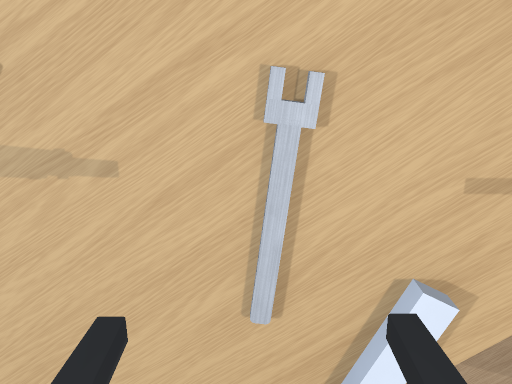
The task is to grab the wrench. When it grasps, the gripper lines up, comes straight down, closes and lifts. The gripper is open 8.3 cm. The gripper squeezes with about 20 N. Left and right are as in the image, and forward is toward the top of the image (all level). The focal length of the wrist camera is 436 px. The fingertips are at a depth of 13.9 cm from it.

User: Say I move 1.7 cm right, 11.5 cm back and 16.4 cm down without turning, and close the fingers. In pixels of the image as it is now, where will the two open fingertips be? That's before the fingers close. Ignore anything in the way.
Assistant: (223, 331) and (332, 330)

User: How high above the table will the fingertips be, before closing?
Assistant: 0.3 cm

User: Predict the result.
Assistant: The fingers miss it, and close on air.

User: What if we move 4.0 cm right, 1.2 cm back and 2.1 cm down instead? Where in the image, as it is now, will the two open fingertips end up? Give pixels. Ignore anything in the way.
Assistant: (252, 324) and (474, 322)

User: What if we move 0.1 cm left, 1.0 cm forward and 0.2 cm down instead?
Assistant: (123, 299) and (385, 296)

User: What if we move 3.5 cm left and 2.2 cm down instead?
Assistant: (49, 293) and (275, 291)
